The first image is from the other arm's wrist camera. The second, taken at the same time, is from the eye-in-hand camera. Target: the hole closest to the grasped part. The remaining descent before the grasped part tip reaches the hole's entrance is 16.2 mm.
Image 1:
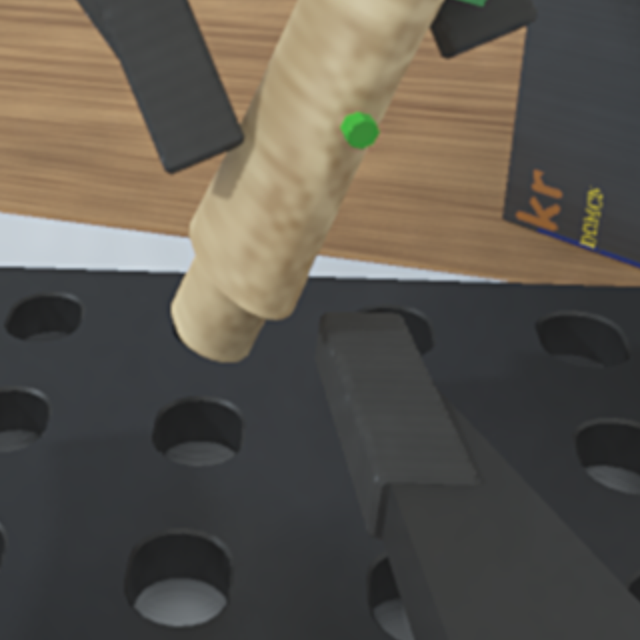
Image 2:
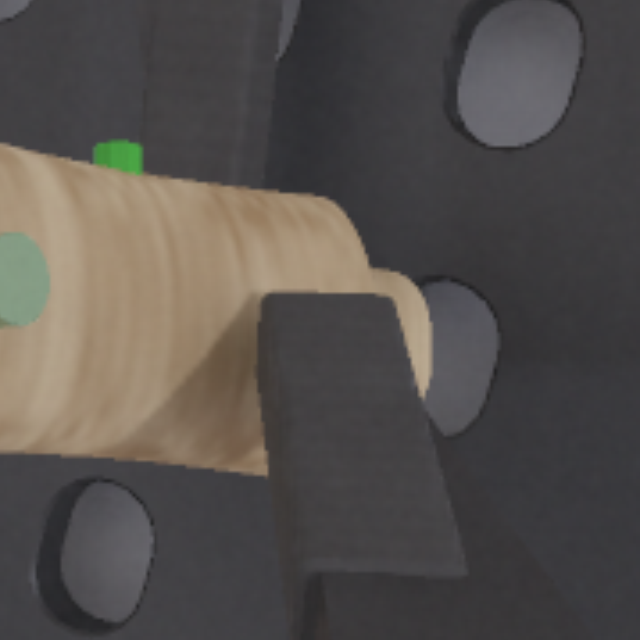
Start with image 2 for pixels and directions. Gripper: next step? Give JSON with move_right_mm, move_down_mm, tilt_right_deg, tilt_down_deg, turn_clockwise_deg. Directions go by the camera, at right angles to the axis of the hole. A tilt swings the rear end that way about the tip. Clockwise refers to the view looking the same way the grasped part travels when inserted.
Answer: {"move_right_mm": 1.0, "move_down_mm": 1.4, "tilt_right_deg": 21, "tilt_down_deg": 5, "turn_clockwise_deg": 19}
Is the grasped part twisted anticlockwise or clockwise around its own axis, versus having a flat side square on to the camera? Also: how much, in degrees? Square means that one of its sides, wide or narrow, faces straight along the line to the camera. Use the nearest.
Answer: anticlockwise, 10°
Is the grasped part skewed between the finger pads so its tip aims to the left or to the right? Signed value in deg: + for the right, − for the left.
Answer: 41
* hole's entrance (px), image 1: [199, 429]
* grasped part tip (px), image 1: [208, 331]
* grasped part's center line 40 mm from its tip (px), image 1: [343, 47]
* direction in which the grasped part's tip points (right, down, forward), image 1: [-0.31, 0.82, 0.49]
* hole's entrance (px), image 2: [430, 360]
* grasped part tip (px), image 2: [384, 347]
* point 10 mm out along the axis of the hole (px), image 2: [409, 362]
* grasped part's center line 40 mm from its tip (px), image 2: [74, 307]
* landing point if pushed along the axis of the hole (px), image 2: [419, 344]
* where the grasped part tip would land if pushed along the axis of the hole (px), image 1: [208, 434]
